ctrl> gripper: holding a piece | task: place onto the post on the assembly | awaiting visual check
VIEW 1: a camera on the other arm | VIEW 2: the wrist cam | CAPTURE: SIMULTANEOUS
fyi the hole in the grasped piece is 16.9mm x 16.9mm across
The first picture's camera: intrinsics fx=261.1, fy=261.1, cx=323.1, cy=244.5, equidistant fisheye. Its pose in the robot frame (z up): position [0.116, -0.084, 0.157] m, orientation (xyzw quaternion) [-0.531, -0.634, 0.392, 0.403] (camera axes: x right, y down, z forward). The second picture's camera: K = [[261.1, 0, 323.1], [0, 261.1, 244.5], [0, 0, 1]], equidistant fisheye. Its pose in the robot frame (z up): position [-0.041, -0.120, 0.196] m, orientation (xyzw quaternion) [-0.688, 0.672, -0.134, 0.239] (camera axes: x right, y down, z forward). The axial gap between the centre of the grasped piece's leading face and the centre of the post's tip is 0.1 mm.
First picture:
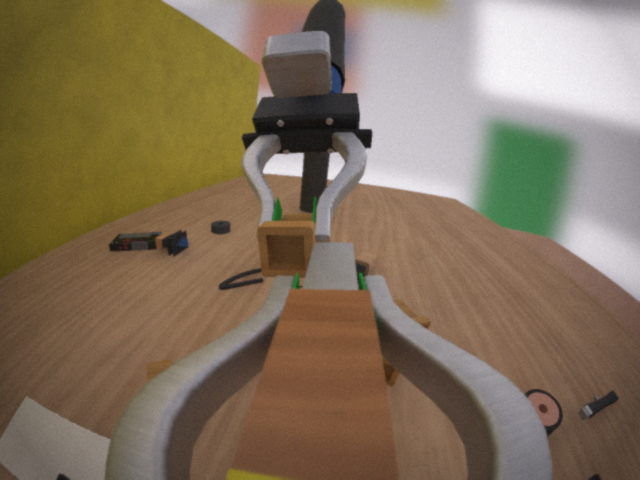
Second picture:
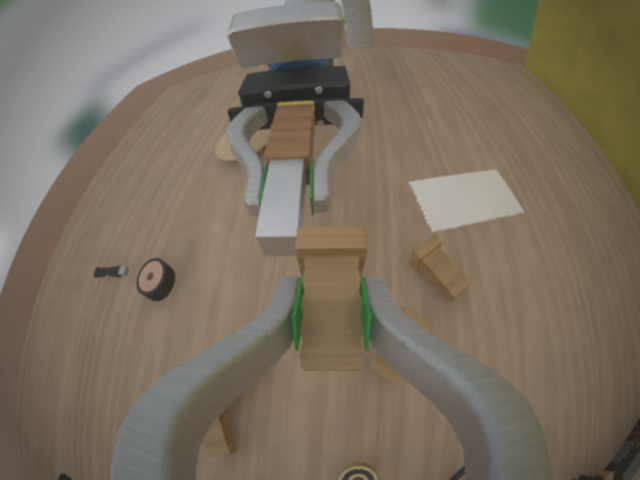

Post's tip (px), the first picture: [333, 260]
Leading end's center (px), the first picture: [285, 253]
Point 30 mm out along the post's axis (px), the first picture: [334, 237]
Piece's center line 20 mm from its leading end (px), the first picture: [293, 238]
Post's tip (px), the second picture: [279, 247]
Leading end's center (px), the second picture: [331, 243]
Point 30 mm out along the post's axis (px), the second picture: [273, 319]
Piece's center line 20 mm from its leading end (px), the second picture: [331, 291]
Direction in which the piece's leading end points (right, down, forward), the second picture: [0.01, -0.87, 0.50]
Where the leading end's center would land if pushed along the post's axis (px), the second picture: [331, 243]
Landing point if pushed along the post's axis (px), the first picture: [285, 253]

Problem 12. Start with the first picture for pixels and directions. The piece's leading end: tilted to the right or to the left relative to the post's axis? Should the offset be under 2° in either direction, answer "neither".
neither

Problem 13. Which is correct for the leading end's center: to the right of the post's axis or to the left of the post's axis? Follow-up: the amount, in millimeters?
21.2 mm left

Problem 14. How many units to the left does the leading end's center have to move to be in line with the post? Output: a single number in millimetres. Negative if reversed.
-21.2

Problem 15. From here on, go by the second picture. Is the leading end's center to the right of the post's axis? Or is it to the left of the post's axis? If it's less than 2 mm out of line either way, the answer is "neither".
Right
